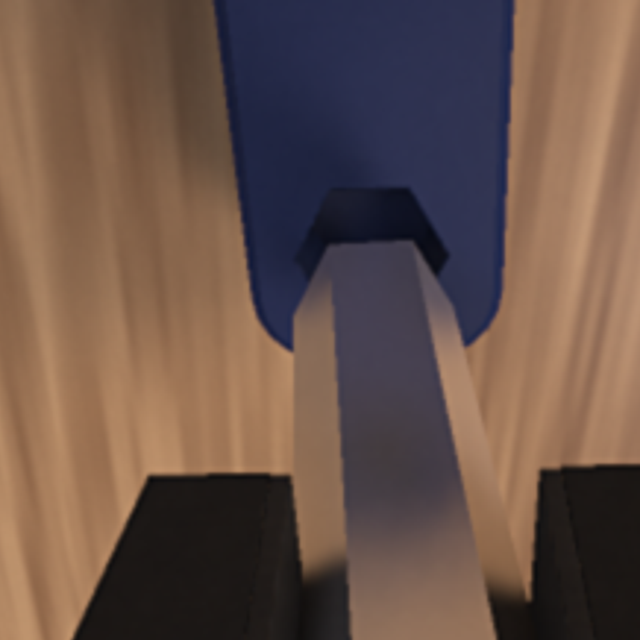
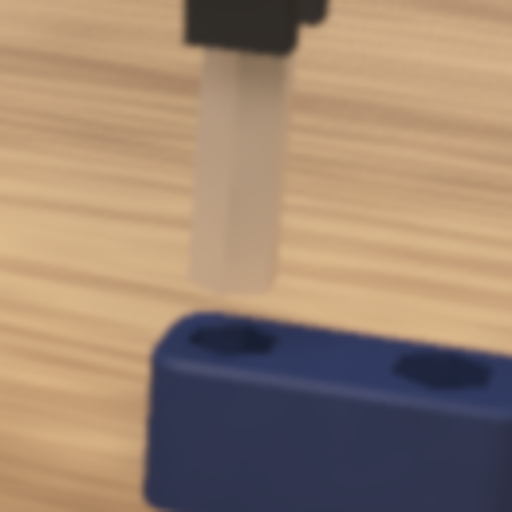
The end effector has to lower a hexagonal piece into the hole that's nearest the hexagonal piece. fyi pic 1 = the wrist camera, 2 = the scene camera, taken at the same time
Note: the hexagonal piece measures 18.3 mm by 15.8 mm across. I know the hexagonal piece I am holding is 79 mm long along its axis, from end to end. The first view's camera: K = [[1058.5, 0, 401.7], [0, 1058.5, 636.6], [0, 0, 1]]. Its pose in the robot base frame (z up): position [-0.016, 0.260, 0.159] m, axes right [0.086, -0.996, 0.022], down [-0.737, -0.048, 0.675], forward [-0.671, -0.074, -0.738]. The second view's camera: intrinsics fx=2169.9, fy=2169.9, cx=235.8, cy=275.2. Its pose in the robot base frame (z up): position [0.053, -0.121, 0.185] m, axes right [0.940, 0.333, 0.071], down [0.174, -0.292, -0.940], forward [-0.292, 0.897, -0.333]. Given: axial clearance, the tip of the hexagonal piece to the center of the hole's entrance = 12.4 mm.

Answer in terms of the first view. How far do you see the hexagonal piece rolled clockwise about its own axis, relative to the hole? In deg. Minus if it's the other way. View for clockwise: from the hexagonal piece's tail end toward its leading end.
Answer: 0

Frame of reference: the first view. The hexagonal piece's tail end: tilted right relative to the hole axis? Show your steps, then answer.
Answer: Leading end at (373, 311)
50 mm back along its center line: (407, 583)
If it were straight, that would be at (375, 590)
The difference has a component of 32.2 px right
At about 12.53 px/mm, that's 32.2 / 12.53 = 2.6 mm
Its tail end leans asin(2.6 / 50) = 3° that way, so its leading end points left
Answer: yes

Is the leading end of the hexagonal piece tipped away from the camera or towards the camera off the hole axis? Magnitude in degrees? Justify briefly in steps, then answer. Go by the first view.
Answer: Leading end at (373, 311)
50 mm back along its center line: (407, 583)
If it were straight, that would be at (375, 590)
The difference has a component of 6.9 px towards the camera
At about 9.65 px/mm, that's 6.9 / 9.65 = 0.7 mm
Its tail end leans asin(0.7 / 50) = 1° that way, so its leading end points away from the camera
Answer: 1° away

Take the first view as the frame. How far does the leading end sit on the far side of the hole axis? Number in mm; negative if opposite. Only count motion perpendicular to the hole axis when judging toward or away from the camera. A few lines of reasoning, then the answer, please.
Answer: The first view: leading end at (373, 311), hole at (371, 257)
The second view: leading end at (232, 279), hole at (233, 339)
Let g be the gap along the axis, d the offset away from the first view's camera, and s the offset to the right in the first view
s ≈ 0.2 mm
In the first view it looks 5.8 mm out along the axis: 0.39 g + 0.92 d = 5.8
In the second view it looks 11.6 mm out along the axis: 0.93 g + 0.09 d - 0.35 s = 11.6
Solving: g = 12.4 mm, d = 1.0 mm
Answer: 1.0

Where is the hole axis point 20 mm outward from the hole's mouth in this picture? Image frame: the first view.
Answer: (371, 333)

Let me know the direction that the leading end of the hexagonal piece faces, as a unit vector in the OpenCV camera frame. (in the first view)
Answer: [-0.07, -0.66, 0.75]

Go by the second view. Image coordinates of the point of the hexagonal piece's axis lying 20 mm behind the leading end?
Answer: (239, 182)

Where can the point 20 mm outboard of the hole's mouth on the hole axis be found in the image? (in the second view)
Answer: (240, 242)

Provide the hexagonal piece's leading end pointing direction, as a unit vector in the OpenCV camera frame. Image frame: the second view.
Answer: [-0.07, 0.92, 0.38]

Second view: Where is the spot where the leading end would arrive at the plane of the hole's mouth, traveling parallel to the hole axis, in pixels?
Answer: (227, 338)

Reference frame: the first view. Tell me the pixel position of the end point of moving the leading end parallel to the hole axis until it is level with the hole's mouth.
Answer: (373, 266)

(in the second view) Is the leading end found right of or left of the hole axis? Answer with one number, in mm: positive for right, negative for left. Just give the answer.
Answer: -1.1
